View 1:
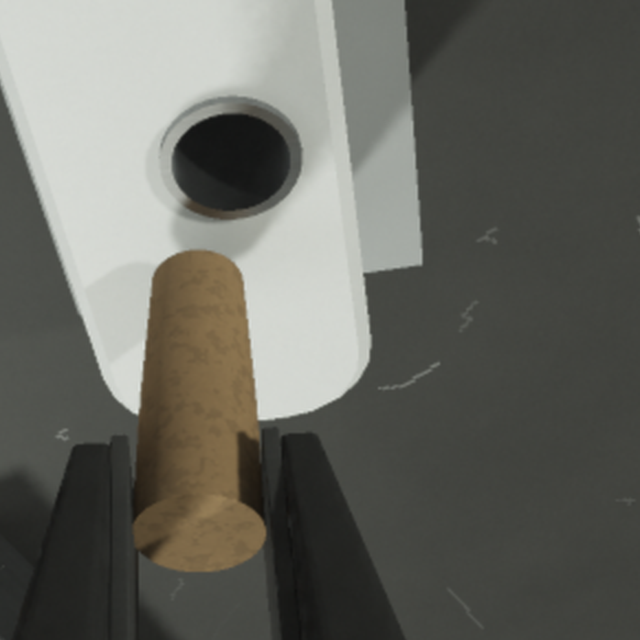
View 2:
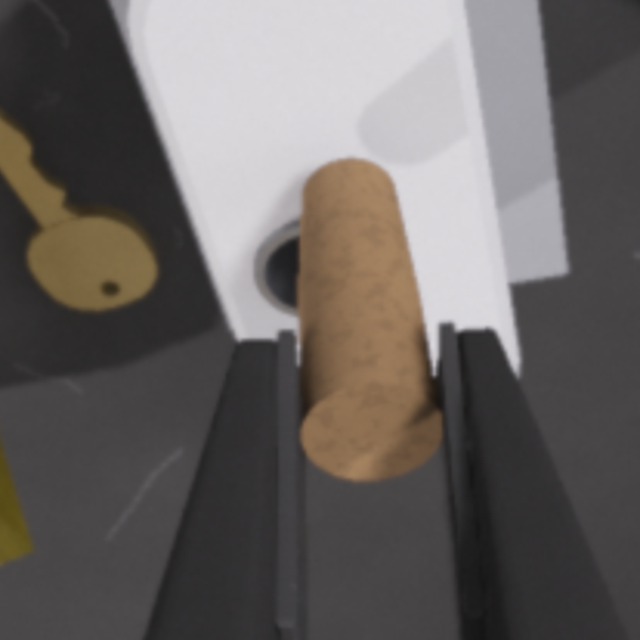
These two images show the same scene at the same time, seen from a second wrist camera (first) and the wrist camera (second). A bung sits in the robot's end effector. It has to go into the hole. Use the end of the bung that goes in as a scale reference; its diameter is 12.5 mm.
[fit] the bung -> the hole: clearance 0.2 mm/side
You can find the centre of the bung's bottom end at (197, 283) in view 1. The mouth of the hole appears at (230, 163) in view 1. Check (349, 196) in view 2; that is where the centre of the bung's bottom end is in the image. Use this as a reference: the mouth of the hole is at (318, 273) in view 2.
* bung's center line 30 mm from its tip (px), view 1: (198, 491)
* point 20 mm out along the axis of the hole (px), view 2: (324, 398)
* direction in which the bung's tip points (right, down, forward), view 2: [-0.08, -0.70, 0.71]
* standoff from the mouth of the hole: 3.3 mm
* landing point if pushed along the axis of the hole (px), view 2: (347, 177)
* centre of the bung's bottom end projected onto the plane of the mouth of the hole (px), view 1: (197, 265)
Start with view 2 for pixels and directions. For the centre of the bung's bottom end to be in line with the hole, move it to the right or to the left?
left
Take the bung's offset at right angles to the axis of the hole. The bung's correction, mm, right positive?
-4.0 mm
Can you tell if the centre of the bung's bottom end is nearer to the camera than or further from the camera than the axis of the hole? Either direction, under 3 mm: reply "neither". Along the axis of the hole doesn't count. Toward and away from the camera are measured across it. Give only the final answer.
nearer
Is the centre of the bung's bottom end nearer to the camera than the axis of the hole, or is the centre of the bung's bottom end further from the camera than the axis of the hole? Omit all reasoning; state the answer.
nearer
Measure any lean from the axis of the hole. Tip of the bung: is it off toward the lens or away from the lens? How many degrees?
Away from the lens, 2°
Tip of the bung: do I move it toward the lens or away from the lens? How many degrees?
Toward the lens, 2°
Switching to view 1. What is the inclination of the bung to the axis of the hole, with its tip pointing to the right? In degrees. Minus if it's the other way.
1
